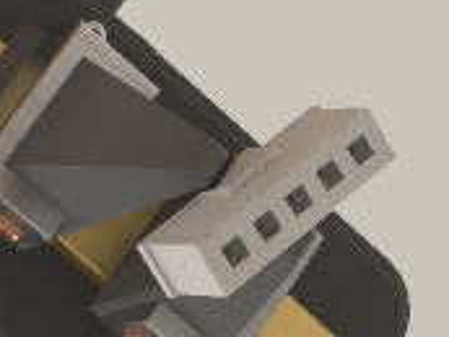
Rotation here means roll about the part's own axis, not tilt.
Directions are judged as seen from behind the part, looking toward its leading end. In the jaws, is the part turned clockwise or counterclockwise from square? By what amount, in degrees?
16.5° counterclockwise

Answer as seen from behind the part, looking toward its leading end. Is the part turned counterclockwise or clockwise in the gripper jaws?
counterclockwise
